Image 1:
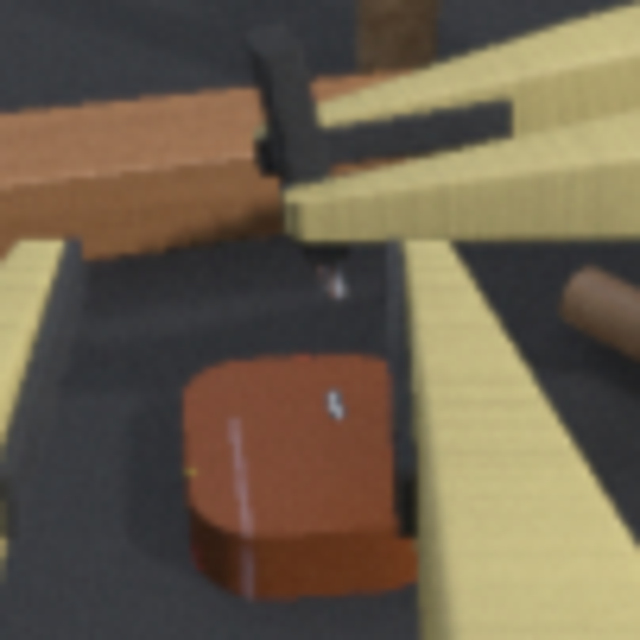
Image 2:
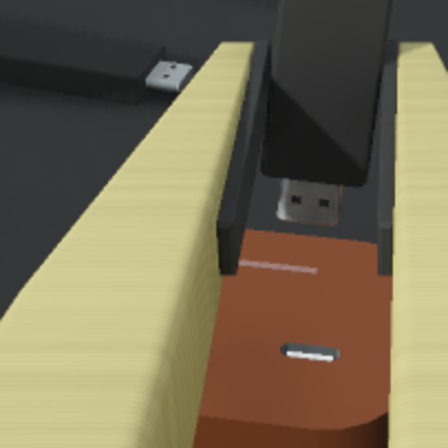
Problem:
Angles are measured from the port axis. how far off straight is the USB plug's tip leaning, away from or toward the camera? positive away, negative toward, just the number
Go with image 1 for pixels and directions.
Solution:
-3°
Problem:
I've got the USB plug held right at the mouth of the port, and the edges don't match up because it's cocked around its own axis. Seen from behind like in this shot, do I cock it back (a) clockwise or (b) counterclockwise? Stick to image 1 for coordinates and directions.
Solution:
a
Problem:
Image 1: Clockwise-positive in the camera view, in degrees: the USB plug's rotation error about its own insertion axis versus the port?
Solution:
-8°
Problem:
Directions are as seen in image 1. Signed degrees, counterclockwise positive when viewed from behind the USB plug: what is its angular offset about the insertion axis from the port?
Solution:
+8
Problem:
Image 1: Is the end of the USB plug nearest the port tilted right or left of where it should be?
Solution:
right
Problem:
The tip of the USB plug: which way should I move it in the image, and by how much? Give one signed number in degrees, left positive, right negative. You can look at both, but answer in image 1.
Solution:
13°
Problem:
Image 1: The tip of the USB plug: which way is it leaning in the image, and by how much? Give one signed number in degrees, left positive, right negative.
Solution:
-13°
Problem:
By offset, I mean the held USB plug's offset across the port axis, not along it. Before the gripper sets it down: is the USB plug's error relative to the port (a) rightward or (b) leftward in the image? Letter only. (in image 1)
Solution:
b
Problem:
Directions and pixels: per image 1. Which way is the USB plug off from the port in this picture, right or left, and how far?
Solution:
Left, 1 mm
